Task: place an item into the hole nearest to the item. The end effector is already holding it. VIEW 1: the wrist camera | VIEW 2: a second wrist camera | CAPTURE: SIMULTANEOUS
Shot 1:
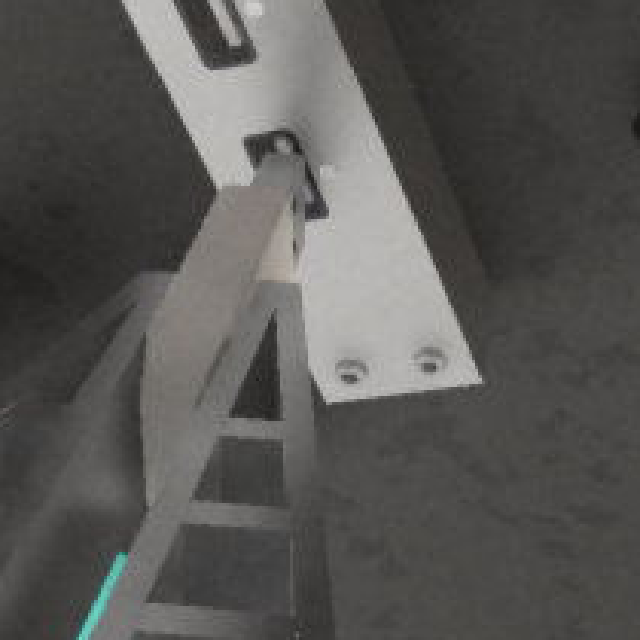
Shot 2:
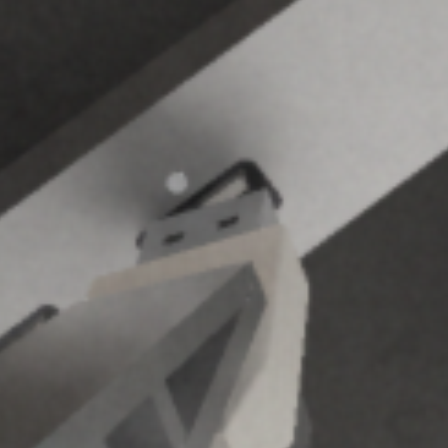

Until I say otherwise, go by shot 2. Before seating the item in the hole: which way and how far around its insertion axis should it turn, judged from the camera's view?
counterclockwise 17°
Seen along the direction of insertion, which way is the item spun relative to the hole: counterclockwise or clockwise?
It's spun clockwise.
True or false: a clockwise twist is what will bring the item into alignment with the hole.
False
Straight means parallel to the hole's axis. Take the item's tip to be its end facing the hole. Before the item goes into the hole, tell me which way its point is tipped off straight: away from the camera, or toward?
Toward
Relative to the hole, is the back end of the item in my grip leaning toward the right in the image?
No
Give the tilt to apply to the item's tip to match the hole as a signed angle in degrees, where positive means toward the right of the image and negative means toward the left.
-10°
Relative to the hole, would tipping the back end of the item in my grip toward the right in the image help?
Yes
